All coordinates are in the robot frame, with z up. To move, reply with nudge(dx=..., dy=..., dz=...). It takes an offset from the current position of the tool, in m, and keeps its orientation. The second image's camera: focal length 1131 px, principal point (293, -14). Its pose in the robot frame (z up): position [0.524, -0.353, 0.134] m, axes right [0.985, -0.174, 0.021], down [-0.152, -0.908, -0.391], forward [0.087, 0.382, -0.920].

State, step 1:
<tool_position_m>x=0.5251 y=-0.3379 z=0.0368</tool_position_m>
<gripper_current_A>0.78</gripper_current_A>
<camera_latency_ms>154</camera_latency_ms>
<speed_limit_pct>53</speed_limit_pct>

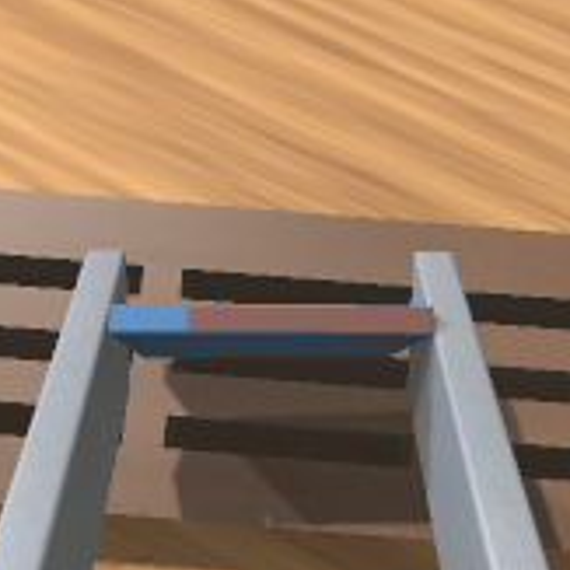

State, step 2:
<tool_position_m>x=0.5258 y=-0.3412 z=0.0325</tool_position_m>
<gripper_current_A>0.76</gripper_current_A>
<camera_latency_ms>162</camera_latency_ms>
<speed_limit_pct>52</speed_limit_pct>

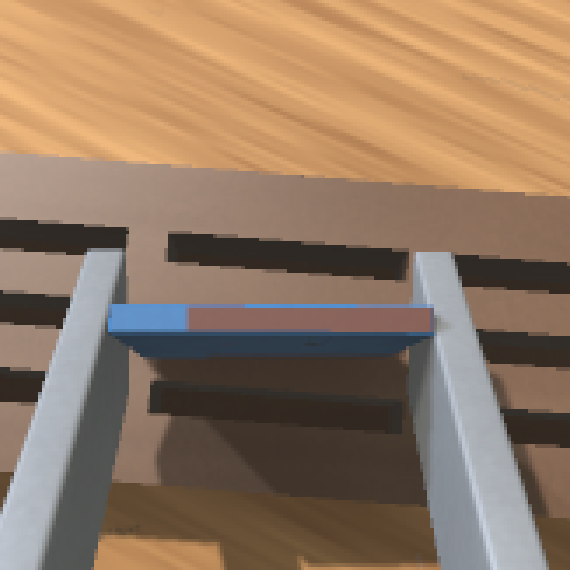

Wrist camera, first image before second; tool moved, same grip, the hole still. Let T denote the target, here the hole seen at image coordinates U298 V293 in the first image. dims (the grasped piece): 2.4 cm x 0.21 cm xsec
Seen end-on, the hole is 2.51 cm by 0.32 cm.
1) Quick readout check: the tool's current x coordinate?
0.5258
